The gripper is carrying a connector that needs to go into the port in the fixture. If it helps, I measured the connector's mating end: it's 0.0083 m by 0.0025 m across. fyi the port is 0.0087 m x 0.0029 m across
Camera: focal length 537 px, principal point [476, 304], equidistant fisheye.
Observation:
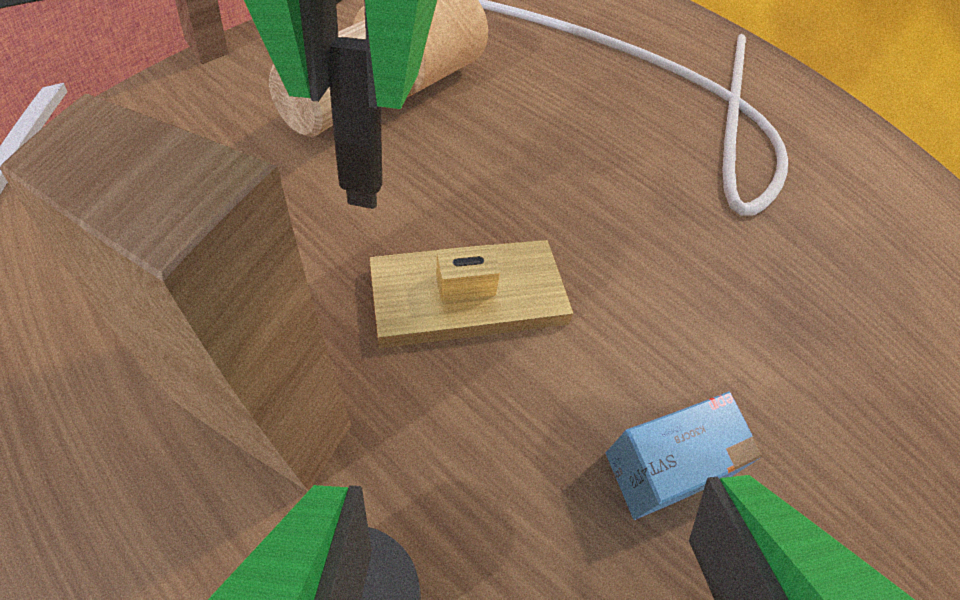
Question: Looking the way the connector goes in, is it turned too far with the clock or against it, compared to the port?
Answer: With it
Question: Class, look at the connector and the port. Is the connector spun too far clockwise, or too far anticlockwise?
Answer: clockwise
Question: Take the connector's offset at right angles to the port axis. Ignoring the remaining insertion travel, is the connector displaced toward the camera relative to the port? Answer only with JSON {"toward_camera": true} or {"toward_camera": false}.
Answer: {"toward_camera": false}
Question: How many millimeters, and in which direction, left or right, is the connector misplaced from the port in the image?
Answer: 28.4 mm, left
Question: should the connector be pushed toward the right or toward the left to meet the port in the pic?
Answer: toward the right
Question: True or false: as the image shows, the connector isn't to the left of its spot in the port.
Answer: False
